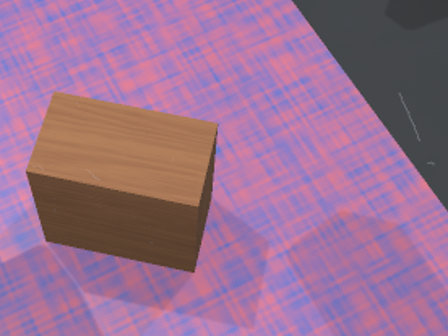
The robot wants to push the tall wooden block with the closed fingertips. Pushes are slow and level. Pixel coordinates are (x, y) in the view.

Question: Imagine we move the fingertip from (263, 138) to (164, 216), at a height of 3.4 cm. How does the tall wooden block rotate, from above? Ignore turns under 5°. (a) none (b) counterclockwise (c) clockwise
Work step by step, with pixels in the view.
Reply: In the view, it goes mostly left.
The center of mass is at (126, 185).
The push's line passes below the center of mass.
Pushing left, below the center of mass, turns it clockwise.
Answer: c
